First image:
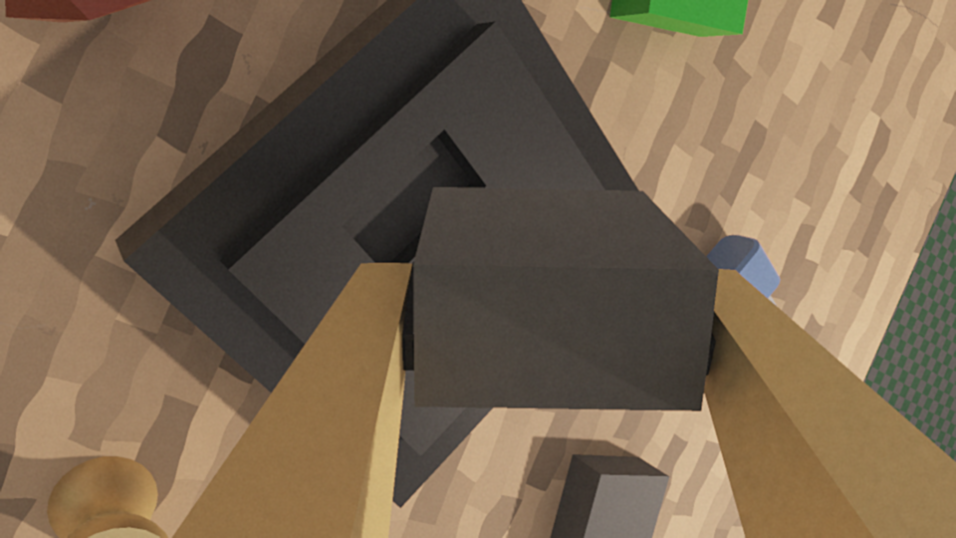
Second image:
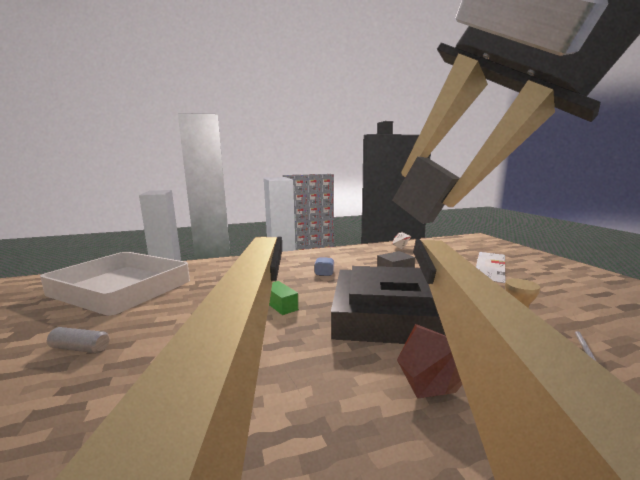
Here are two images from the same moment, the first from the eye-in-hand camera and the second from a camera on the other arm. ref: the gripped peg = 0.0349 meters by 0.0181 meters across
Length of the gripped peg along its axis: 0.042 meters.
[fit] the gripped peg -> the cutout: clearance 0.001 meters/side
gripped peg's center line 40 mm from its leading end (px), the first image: (560, 333)
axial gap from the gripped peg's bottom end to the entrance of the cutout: 74.8 mm
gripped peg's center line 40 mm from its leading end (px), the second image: (438, 169)

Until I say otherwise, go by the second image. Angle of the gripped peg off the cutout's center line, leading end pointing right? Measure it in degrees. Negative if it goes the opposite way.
-26.4

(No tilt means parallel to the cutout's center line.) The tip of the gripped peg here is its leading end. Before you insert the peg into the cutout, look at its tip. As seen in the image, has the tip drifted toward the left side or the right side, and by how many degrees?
The left side, 26.4 degrees
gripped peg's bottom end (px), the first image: (536, 241)
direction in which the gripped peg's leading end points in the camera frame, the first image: [0.00, -0.31, 0.95]

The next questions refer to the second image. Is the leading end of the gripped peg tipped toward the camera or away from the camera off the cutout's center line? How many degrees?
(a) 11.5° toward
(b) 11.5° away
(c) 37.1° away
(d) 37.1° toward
b

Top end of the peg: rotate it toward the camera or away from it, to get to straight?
Away

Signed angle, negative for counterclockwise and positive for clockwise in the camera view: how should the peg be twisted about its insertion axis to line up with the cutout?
-38.9°

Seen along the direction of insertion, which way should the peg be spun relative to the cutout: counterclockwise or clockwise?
It should be spun counterclockwise.
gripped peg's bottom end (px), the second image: (412, 211)

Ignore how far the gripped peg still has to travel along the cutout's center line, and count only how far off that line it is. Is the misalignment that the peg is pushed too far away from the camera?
No

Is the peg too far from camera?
No
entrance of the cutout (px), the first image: (417, 205)
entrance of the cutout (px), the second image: (399, 286)
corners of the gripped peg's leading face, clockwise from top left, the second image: (392, 200), (403, 199), (433, 222), (422, 223)
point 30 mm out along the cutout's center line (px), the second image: (401, 256)
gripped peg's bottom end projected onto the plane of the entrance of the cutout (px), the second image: (407, 291)
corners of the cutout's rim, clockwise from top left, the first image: (342, 226), (444, 128), (486, 185), (390, 280)
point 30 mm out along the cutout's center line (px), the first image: (471, 223)
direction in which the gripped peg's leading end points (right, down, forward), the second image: [-0.37, 0.78, 0.51]
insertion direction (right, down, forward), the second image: [0.01, 0.97, 0.25]

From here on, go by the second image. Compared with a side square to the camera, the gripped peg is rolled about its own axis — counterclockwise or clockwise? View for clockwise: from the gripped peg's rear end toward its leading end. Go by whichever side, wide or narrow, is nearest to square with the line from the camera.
clockwise
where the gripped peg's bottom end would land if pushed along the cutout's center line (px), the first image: (376, 188)
